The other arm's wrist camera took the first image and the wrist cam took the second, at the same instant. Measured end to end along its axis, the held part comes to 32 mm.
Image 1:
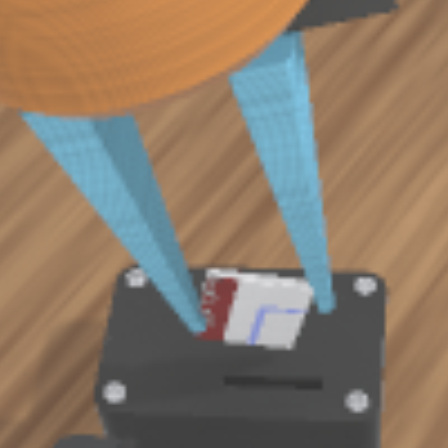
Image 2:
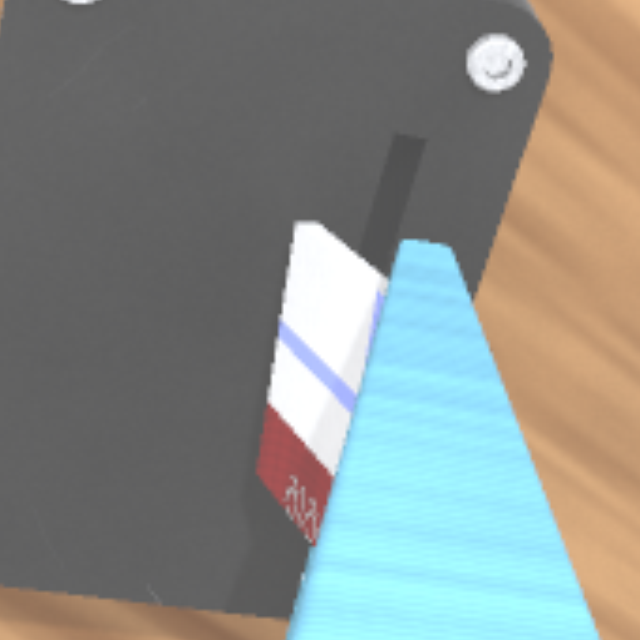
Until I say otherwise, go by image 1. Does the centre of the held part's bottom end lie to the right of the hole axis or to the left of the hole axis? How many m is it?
left, 0.0059 m
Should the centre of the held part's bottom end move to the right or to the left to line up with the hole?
right
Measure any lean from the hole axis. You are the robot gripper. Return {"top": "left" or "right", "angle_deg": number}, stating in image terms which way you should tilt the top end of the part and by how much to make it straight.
{"top": "left", "angle_deg": 10.7}
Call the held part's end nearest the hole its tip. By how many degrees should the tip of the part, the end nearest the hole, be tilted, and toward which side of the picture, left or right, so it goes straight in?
10.7° to the right
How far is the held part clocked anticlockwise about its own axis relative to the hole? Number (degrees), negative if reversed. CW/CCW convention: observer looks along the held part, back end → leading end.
3.1
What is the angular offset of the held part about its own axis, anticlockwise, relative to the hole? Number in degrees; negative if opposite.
3.1
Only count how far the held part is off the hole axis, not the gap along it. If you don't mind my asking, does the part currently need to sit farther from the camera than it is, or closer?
closer
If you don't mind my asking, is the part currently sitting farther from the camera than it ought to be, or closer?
farther
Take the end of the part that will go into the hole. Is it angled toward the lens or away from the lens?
Away from the lens
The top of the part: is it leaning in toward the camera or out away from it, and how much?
In toward the camera, 14.9 degrees
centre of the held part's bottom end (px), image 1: (243, 339)
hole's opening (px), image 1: (272, 382)
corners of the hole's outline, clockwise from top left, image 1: (222, 375), (323, 379), (322, 389), (220, 385)
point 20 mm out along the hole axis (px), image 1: (267, 330)
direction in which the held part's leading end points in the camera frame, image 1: [-0.18, 0.31, 0.93]
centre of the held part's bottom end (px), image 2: (286, 348)
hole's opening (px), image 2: (374, 253)
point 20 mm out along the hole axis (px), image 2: (402, 369)
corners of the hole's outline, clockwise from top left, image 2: (394, 132), (427, 139), (355, 367), (324, 362)
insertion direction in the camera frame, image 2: [-0.17, -0.43, 0.89]
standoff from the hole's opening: 0.0073 m
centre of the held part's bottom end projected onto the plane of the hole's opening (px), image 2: (280, 307)
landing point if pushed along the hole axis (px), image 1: (245, 358)
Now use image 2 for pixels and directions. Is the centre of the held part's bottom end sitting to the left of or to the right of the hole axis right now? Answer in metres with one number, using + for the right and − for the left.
-0.0095
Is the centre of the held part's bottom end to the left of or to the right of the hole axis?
left
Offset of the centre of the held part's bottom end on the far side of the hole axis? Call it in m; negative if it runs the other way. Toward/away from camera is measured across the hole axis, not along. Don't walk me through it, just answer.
0.0038
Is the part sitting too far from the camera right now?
Yes
